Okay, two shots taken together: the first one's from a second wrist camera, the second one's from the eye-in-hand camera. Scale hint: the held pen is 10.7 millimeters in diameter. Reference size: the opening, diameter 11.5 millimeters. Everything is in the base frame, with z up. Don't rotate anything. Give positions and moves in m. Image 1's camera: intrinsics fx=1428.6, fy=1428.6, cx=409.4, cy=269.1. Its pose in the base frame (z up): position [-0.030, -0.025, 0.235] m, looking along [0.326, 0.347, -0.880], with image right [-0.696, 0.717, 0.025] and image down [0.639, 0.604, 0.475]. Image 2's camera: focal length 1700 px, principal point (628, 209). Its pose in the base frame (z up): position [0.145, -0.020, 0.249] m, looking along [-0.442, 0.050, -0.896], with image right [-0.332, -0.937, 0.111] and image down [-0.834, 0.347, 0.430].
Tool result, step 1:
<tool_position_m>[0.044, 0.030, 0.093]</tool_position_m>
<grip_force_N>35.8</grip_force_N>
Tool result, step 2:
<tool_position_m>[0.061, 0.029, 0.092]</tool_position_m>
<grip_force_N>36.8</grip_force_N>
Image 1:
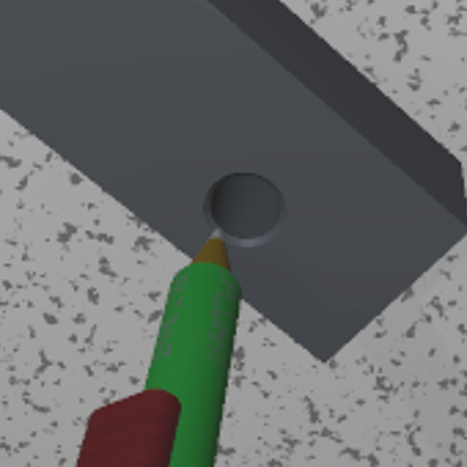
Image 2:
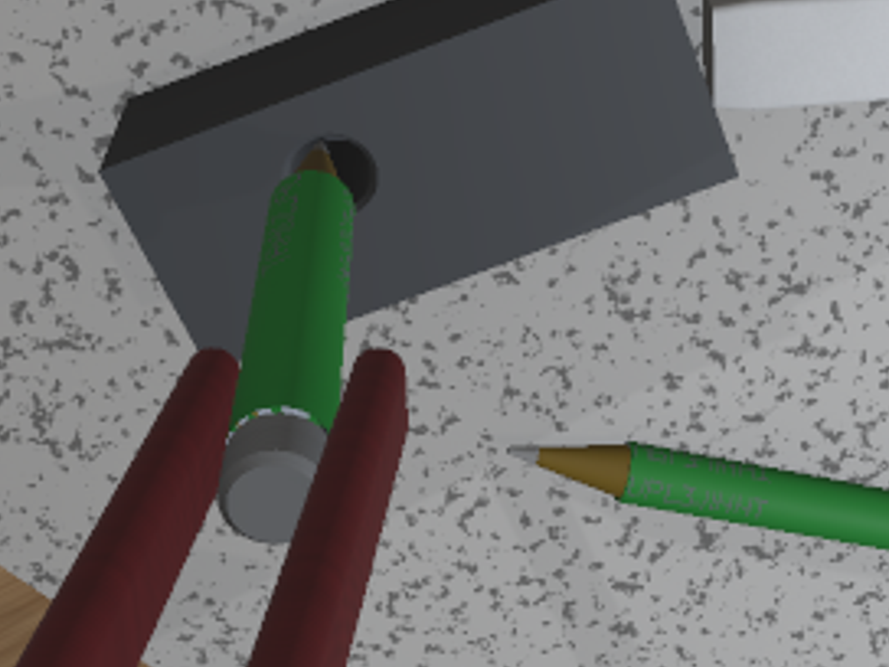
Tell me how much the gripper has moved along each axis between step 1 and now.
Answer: [0.017, -0.001, -0.001]
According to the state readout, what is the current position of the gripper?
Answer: [0.061, 0.029, 0.092]
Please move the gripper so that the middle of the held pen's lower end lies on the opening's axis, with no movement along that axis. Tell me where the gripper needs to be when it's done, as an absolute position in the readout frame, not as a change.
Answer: [0.056, 0.030, 0.092]
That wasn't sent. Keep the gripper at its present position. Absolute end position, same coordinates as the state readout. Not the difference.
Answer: [0.061, 0.029, 0.092]
